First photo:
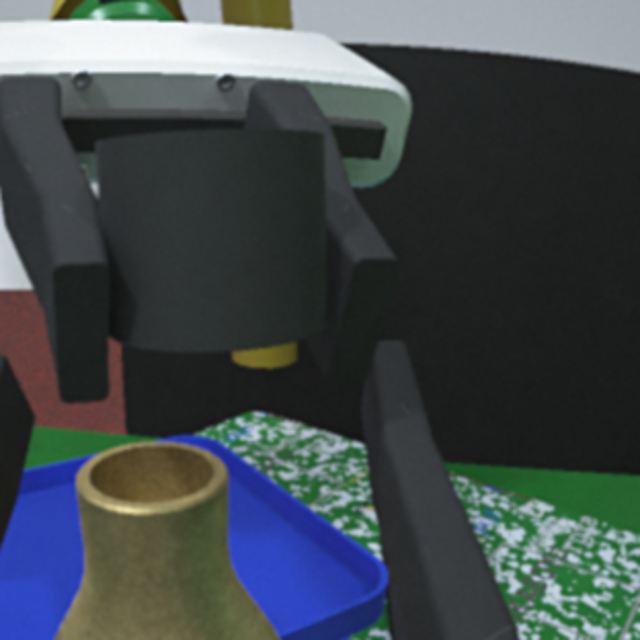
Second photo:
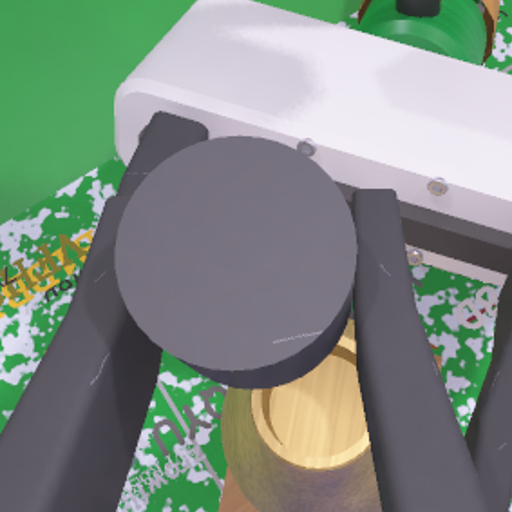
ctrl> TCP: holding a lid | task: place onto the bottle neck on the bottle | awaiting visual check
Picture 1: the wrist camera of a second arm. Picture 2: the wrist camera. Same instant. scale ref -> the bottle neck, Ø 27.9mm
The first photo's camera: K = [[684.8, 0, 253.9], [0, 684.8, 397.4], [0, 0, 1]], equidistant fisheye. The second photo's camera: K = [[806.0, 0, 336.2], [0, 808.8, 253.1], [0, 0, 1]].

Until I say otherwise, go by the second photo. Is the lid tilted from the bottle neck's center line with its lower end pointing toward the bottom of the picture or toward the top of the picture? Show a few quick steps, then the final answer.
Lower end at (255,291)
20 mm back along its center line: (242,262)
If it were straight, that would be at (239,257)
The difference has a component of 5.5 px toward the bottom of the picture
At about 6.7 px/mm, that's 5.5 / 6.7 = 0.8 mm
Its rear end leans asin(0.8 / 20) = 2° that way, so its lower end points toward the top of the picture
So: up
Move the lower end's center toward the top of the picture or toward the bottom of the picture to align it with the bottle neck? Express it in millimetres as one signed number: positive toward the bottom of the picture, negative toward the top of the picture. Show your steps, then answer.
Lower end at (255,291), bottle neck at (318,398)
Gap along the axis ≈ 30.3 mm
Pushed straight on, it lands at (273,328)
Its miss has a component of 70.0 px toward the top of the picture
Scale that way ≈ 4.98 px/mm
Offset = 70.0 / 4.98 = 14.1 mm
So: 14.1
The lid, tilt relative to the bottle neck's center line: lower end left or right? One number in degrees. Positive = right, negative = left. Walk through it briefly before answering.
Lower end at (255,291)
20 mm back along its center line: (242,262)
If it were straight, that would be at (239,257)
The difference has a component of 3.6 px right
At about 6.94 px/mm, that's 3.6 / 6.94 = 0.5 mm
Its rear end leans asin(0.5 / 20) = 1° that way, so its lower end points left
So: -1
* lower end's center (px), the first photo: (216,324)
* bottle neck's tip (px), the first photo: (151,472)
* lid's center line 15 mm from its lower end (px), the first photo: (212,224)
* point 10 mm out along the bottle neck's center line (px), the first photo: (148,421)
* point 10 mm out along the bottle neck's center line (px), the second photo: (316,391)
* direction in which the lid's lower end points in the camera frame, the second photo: [0.00, 0.25, 0.97]
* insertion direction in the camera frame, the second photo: [0.02, 0.29, 0.96]
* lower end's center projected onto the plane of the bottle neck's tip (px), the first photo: (218,503)
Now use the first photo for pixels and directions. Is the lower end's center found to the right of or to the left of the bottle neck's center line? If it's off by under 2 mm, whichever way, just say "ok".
right
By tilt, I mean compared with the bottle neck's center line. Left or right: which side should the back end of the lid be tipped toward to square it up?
Right
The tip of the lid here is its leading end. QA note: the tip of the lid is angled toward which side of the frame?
Right
